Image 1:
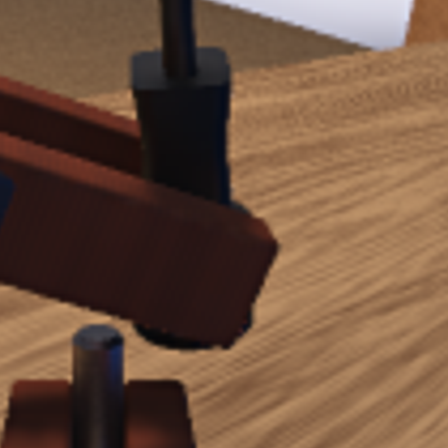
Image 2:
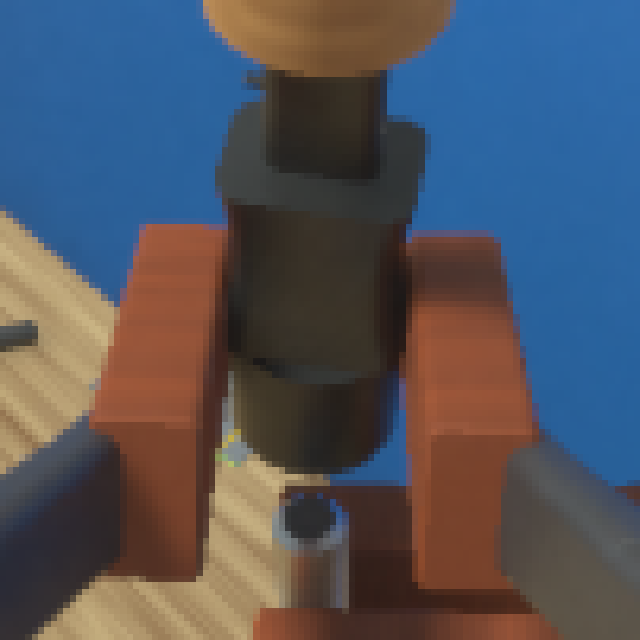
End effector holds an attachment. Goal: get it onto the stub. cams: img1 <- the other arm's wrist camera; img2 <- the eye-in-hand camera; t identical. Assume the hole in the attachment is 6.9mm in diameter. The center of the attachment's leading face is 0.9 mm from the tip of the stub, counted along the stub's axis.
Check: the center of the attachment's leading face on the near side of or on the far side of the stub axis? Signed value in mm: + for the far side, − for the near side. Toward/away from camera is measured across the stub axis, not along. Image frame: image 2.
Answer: 12.0
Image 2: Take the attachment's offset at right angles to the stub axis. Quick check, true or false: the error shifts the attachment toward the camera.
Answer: False
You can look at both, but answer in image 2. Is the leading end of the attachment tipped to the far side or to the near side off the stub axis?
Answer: Far side
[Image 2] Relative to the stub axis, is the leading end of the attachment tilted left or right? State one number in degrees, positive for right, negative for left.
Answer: -2.9
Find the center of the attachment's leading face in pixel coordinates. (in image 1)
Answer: (193, 321)
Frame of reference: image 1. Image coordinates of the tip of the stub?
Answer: (98, 332)
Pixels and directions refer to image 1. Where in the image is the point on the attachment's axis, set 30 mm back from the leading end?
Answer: (181, 94)
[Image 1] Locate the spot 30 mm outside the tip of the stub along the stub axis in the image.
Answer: (98, 98)
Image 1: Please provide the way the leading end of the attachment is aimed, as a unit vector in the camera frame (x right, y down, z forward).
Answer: [0.08, 0.92, 0.39]
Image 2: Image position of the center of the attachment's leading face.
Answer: (314, 409)
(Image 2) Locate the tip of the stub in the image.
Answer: (308, 518)
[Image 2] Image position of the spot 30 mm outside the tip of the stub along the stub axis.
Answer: (293, 279)
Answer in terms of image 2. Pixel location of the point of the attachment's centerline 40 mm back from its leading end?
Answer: (324, 97)
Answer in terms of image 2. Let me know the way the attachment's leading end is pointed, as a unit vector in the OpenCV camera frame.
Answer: [-0.01, 0.77, 0.64]
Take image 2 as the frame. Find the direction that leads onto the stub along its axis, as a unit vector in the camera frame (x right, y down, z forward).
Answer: [0.04, 0.82, 0.57]
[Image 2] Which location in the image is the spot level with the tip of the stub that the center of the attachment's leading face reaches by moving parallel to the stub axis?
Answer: (315, 415)
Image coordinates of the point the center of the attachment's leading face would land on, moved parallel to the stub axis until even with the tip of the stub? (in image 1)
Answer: (193, 328)
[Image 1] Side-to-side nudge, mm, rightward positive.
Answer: -12.0 mm
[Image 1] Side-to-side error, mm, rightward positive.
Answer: 12.0 mm
